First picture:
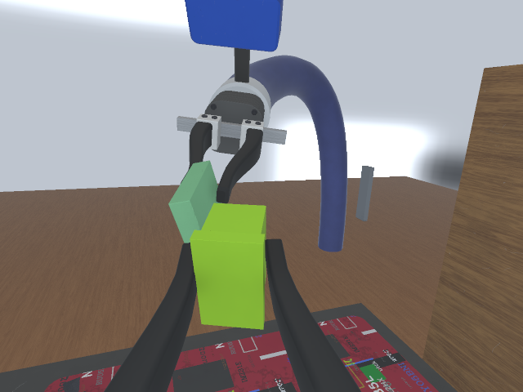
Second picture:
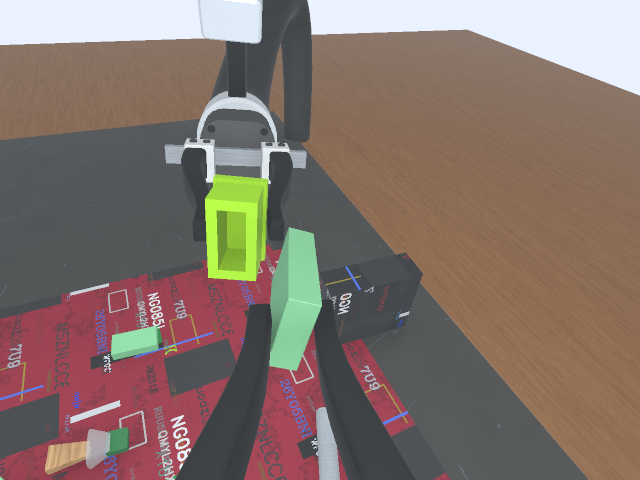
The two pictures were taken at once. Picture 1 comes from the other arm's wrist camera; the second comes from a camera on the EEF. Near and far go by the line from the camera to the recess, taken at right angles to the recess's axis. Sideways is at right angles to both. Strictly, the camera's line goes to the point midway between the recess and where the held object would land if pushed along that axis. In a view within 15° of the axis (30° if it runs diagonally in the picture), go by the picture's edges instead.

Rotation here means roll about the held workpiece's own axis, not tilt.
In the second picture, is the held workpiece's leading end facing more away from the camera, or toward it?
Away
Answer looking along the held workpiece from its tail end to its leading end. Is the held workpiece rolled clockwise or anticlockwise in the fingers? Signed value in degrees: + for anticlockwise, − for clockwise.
-19
